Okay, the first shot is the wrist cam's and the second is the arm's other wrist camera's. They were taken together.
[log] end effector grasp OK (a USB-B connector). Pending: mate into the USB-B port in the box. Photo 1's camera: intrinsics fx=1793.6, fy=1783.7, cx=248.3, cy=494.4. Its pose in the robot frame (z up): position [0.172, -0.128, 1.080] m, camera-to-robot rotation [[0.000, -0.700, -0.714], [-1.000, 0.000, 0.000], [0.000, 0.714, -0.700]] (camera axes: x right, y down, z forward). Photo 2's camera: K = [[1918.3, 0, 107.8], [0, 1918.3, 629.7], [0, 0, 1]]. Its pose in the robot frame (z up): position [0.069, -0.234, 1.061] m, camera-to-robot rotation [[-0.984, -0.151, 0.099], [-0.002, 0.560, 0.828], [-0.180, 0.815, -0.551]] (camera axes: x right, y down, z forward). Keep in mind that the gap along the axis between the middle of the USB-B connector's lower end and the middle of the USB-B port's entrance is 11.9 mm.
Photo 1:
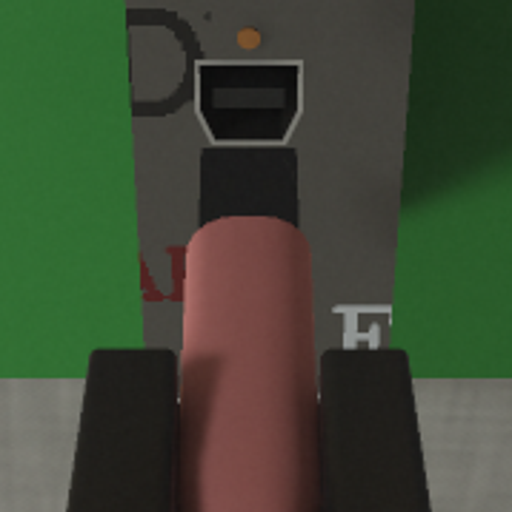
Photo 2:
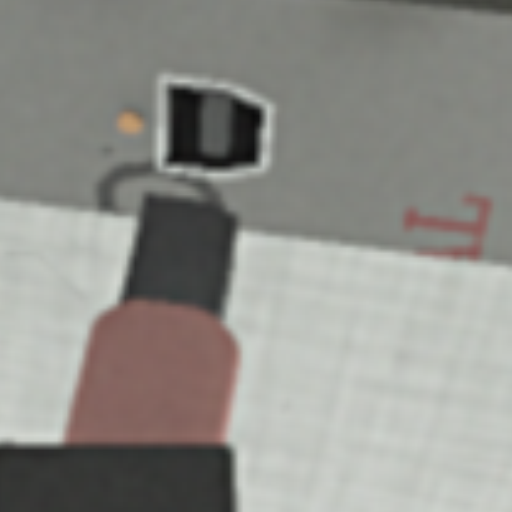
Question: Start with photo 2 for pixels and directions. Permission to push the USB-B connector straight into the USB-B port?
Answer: Yes. It's lined up and straight, so slide it straight in.
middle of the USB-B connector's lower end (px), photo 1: (248,181)
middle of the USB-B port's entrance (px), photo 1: (248,103)
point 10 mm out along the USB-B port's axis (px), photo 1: (248,167)
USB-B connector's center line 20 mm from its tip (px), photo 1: (248,332)
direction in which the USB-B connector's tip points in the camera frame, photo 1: [0.00, -0.71, 0.70]
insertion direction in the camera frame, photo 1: [0.00, -0.71, 0.70]
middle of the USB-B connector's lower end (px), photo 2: (191,234)
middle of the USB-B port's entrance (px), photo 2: (214,130)
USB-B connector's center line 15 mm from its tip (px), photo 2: (158,378)
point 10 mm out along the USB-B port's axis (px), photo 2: (194,216)
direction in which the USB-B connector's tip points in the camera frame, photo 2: [0.18, -0.81, 0.55]
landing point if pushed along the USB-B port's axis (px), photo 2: (214,130)
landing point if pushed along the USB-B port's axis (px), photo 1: (248,103)
